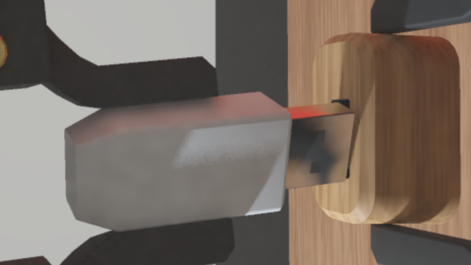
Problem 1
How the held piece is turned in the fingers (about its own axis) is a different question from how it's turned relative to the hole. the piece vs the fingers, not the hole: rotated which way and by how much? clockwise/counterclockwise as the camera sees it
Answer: clockwise, 22°

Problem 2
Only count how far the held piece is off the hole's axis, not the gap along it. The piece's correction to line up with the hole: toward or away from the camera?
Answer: Away

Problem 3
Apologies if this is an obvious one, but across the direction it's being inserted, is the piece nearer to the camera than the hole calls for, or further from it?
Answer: nearer

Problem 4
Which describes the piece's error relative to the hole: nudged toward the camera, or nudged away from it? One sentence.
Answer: It's nudged toward the camera.

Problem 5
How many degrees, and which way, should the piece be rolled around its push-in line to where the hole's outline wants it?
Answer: 22° counterclockwise.

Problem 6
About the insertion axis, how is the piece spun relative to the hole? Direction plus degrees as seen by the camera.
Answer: CW 22°

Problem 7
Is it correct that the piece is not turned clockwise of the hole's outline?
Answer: No

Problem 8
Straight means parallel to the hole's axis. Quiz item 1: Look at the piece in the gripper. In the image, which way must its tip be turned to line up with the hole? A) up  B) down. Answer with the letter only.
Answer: B

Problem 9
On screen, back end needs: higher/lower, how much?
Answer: Higher, 7°
